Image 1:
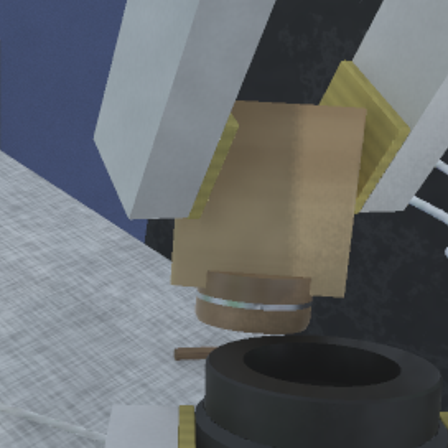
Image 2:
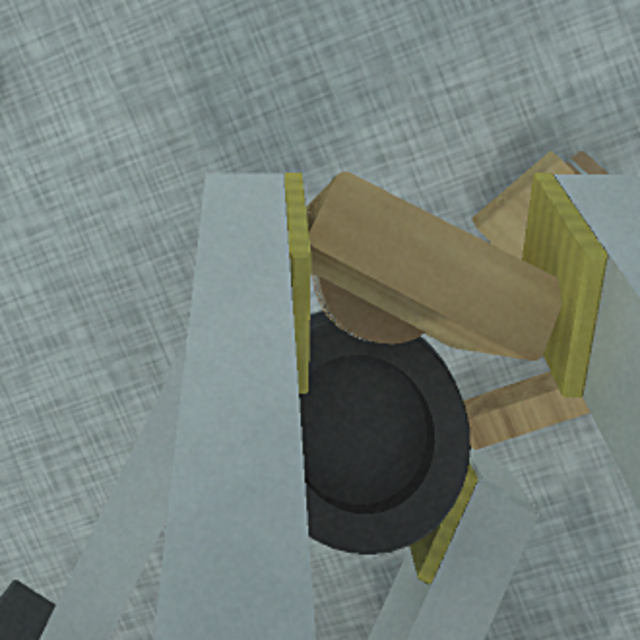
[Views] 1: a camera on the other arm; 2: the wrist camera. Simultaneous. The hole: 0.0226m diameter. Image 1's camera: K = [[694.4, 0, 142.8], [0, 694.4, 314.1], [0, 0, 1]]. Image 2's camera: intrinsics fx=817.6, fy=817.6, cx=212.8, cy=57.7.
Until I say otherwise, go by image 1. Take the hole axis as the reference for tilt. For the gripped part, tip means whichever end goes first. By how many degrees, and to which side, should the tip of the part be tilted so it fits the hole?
3° to the right

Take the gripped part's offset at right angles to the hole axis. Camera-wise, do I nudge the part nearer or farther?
nearer

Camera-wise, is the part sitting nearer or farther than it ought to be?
farther

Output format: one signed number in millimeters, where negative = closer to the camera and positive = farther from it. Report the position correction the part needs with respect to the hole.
-21

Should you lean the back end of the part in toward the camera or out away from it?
toward

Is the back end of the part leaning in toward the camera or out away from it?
away

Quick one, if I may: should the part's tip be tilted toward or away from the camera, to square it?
Away

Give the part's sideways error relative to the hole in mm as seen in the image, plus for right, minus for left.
-11 mm
